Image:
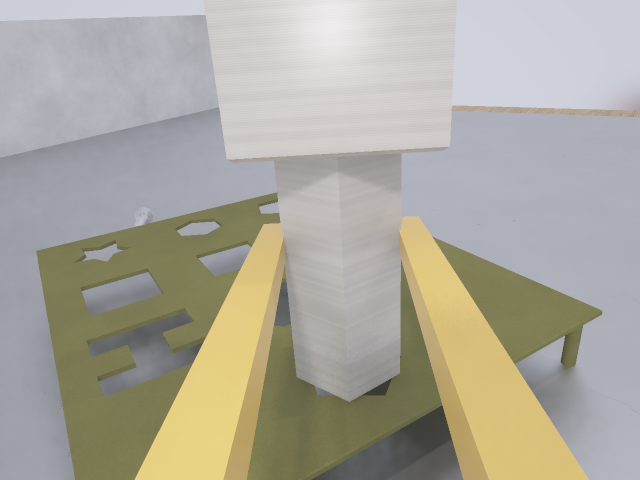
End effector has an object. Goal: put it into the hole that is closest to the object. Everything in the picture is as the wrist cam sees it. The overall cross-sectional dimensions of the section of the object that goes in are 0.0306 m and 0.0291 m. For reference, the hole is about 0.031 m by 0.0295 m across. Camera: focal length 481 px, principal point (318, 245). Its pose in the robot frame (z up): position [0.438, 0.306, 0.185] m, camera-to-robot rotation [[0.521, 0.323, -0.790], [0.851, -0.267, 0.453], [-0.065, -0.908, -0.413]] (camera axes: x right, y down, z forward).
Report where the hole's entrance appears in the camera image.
(352, 365)
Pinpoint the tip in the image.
(347, 367)
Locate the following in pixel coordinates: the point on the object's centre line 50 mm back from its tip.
(340, 215)
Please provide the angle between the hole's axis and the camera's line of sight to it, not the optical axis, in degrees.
51.4°
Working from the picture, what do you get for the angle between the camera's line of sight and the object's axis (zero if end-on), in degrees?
51.2°
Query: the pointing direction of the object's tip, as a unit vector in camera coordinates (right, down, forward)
[0.06, 0.91, 0.41]
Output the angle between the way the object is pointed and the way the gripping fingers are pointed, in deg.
90.0°
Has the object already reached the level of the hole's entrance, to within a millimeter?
Yes
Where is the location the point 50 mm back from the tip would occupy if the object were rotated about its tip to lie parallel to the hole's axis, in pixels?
(340, 215)
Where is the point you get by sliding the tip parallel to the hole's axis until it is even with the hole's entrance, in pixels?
(347, 368)
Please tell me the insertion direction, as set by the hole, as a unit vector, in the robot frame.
[0.00, 0.00, -1.00]
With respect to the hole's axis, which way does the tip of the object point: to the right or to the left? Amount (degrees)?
0.0°
